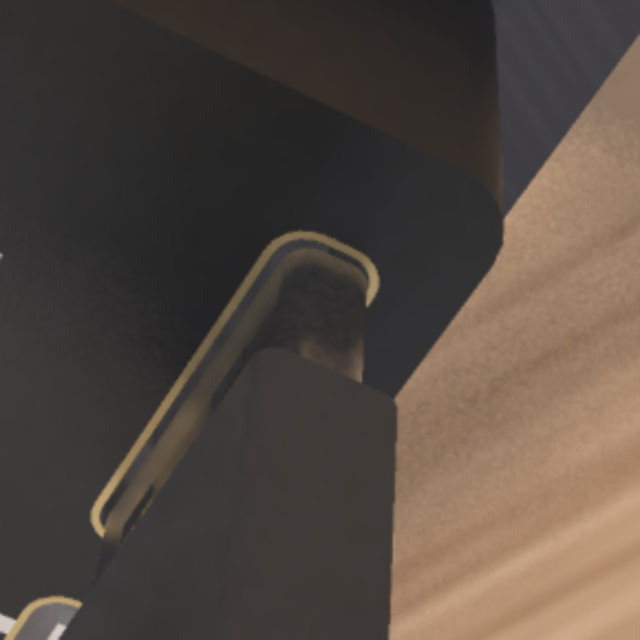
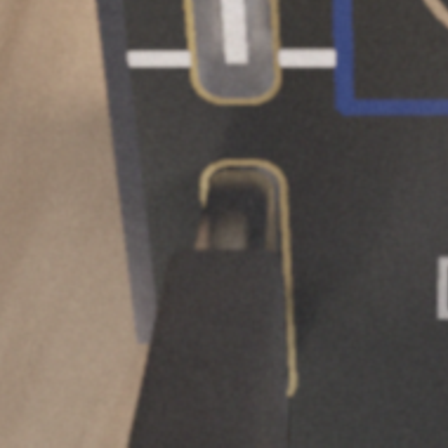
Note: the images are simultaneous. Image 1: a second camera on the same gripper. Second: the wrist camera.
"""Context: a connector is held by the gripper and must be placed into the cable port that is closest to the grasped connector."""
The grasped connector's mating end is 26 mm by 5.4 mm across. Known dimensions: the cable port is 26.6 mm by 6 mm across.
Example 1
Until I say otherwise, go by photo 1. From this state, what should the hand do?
It's lined up and straight, so push it straight in.
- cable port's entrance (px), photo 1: [229, 403]
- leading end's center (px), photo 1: [232, 406]
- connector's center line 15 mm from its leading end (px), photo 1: [202, 611]
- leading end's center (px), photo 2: [247, 289]
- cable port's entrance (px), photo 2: [250, 288]
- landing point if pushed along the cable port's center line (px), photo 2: [247, 288]
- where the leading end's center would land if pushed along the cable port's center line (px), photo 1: [233, 405]
